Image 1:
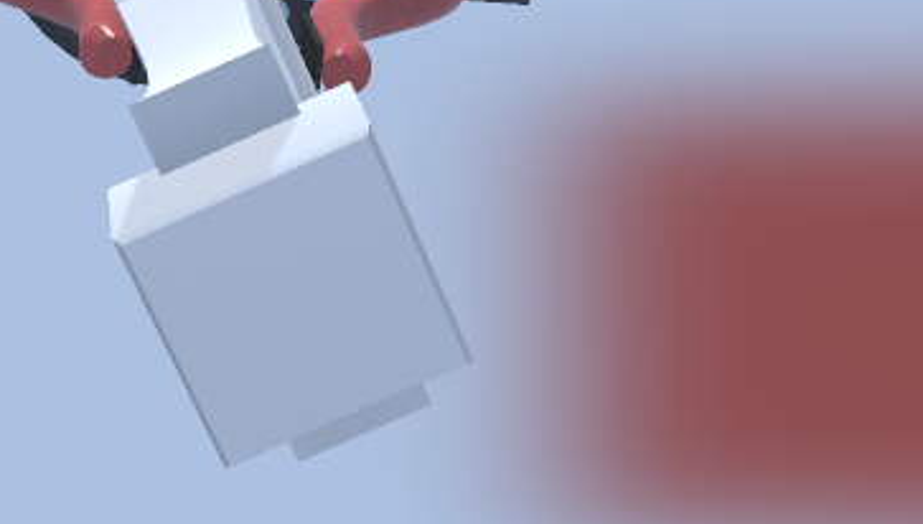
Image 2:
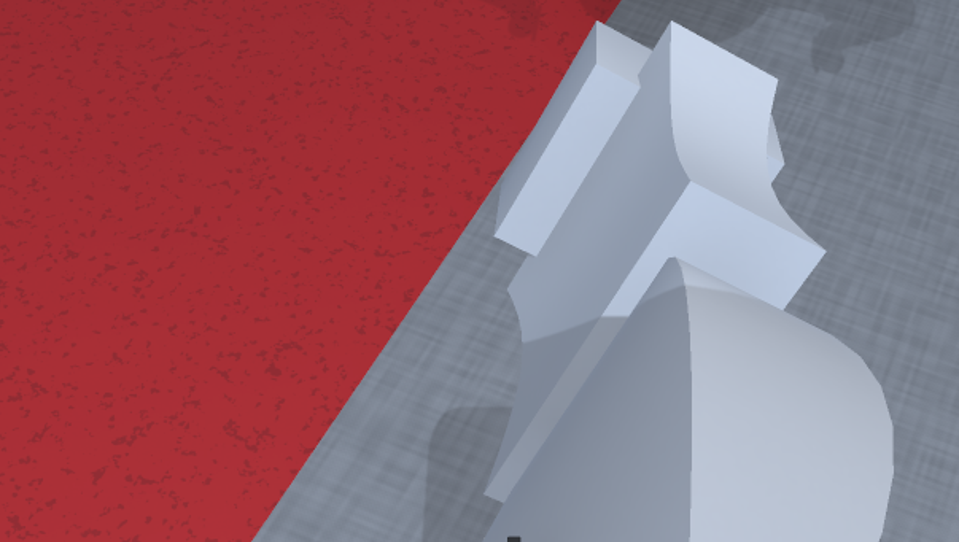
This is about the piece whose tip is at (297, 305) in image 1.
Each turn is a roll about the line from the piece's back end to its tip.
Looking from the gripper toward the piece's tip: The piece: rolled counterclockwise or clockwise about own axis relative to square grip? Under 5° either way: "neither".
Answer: clockwise
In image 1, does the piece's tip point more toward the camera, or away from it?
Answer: toward
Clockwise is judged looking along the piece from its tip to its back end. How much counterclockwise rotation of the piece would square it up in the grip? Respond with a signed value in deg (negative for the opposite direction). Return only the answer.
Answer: -29
